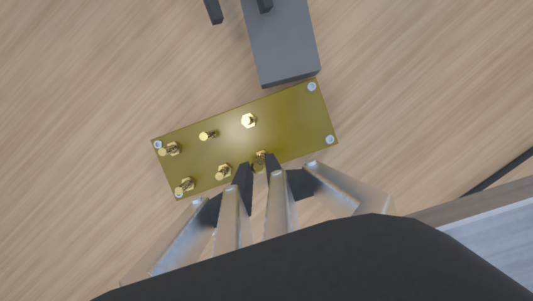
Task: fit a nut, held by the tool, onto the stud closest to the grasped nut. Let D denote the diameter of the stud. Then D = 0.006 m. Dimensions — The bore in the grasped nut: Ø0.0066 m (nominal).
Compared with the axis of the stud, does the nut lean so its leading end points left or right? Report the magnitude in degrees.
Can't tell exactly from this view: probably between 10 deg left and 21 deg right. I'd look again from closer, or from another side.

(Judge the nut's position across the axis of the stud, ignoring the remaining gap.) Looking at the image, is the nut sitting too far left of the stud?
Yes

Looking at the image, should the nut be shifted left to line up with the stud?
No

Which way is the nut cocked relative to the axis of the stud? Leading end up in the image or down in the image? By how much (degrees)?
Hard to tell from this view: probably between 21 deg up and 10 deg down. A closer look or another angle would help.

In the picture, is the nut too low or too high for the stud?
It's too low in the picture.

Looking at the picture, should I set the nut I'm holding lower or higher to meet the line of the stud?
higher

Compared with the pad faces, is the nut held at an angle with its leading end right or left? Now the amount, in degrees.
Can't tell exactly from this view: somewhere between 16 deg left and 14 deg right. A closer look or another angle would help.

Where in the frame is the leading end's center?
[259, 164]

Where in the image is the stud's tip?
[261, 161]

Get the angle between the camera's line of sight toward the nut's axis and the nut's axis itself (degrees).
14

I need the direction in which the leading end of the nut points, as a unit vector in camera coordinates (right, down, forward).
[0.05, -0.15, 0.99]

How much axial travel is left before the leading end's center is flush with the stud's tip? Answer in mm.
Unclear when looking along the axis: probably 0 to 15 mm. A side view would settle it.

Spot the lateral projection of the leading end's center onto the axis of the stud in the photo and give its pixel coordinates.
[260, 162]

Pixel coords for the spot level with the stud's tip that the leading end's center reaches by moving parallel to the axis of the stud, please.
[259, 163]

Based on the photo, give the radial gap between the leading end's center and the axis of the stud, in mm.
2.1
